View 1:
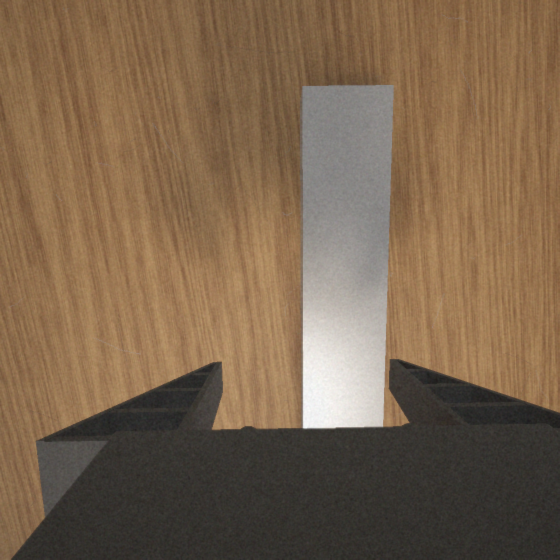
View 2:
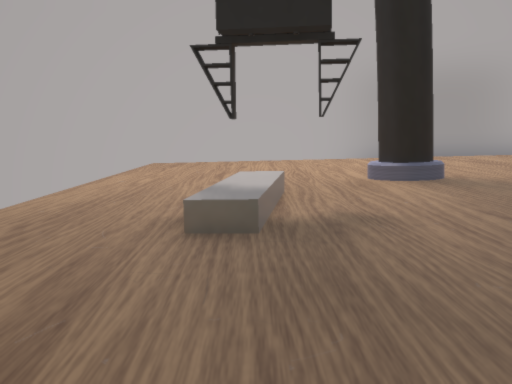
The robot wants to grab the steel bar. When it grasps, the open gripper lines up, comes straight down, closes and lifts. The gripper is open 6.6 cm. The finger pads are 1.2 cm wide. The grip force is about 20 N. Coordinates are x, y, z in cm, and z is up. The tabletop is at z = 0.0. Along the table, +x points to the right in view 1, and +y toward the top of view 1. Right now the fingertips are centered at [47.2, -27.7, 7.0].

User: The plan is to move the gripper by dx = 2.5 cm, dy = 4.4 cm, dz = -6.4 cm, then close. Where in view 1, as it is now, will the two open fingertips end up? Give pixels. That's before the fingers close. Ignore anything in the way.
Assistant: [283, 255] and [400, 253]

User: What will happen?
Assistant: It swings in the fingers, since they grip too far from its center of mass.

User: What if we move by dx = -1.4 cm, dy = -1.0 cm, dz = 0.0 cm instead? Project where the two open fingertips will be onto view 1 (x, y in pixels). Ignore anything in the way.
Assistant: [187, 400] and [352, 397]

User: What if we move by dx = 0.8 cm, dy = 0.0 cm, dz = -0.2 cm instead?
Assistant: [243, 374] and [407, 371]

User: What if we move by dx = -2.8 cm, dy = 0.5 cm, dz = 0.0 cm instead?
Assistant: [150, 364] and [318, 361]

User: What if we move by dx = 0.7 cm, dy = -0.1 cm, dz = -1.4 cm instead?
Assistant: [244, 366] and [395, 363]

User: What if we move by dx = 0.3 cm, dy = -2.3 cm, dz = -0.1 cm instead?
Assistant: [231, 428] and [392, 425]

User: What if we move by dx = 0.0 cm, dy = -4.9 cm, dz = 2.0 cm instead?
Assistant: [216, 530] and [401, 526]

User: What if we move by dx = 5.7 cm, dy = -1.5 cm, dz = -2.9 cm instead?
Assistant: [349, 381] and [484, 378]
